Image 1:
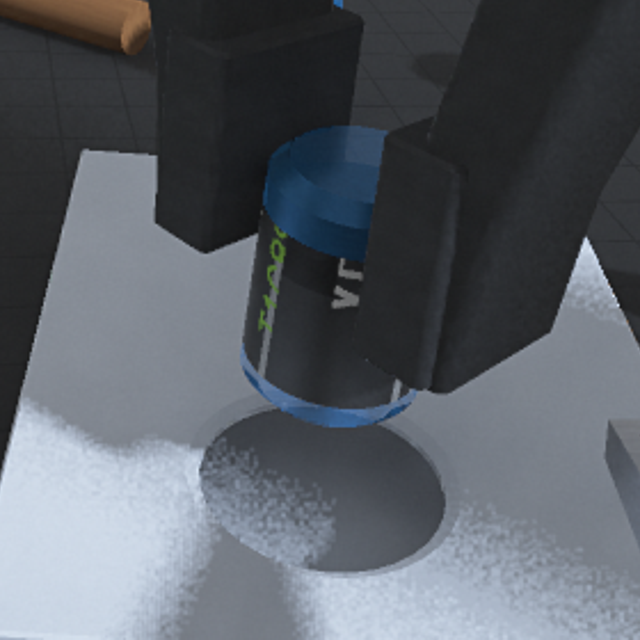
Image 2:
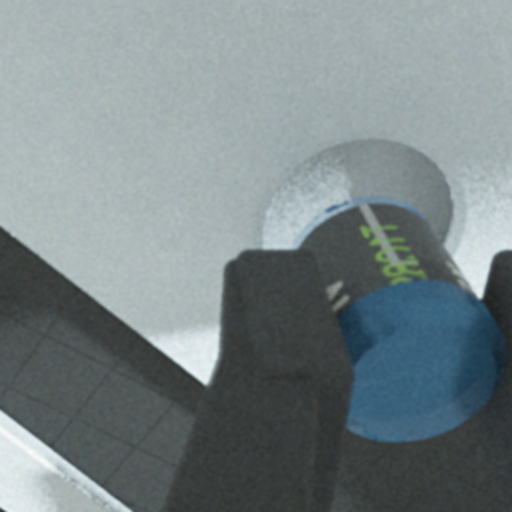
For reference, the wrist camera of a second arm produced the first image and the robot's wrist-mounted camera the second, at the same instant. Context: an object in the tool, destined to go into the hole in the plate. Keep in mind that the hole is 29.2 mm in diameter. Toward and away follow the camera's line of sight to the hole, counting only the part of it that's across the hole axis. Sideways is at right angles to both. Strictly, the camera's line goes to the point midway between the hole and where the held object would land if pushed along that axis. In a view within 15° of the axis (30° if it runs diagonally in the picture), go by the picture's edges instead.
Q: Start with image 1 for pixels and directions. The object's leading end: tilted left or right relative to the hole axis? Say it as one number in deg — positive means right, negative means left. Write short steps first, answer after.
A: Leading end at (327, 378)
20 mm back along its center line: (354, 233)
If it were straight, that would be at (348, 230)
The difference has a component of 6.6 px right
At about 9.12 px/mm, that's 6.6 / 9.12 = 0.7 mm
Its rear end leans asin(0.7 / 20) = 2° that way, so its leading end points left
Final answer: -2

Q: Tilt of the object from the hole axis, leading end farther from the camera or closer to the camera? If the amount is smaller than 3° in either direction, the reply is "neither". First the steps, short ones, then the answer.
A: If it were straight, the object would be seen about 54° from end-on
It's seen about 52° from end-on
Its rear end leans 54 - 52 = 2° closer to the camera, so its leading end points farther from the camera
Final answer: neither

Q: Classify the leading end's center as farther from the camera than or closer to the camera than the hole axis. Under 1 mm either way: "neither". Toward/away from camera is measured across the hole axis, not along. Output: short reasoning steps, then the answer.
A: Image 1: leading end at (327, 378), hole at (323, 473)
Image 2: leading end at (356, 256), hole at (358, 231)
Let g be the gap along the axis, d the offset away from image 1's camera, and s the offset to the right in image 1
s ≈ -1.1 mm
In image 1 it looks 10.6 mm out along the axis: 0.76 g + 0.64 d = 10.6
In image 2 it looks 3.1 mm out along the axis: 0.53 g - 0.84 d - 0.15 s = 3.1
Solving: g = 11.0 mm, d = 3.5 mm
Final answer: Farther

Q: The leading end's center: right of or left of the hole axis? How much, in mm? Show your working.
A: Leading end at (327, 378), hole at (323, 473)
Gap along the axis ≈ 11.1 mm
Pushed straight in, it lands at (316, 453)
Its miss has a component of 9.0 px left
Scale that way ≈ 8.44 px/mm
Offset = 9.0 / 8.44 = 1.1 mm
Final answer: 1.1 mm left
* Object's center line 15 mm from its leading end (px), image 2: (386, 316)
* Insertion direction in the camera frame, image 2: [0.00, -0.58, 0.82]
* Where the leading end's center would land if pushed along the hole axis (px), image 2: (341, 219)
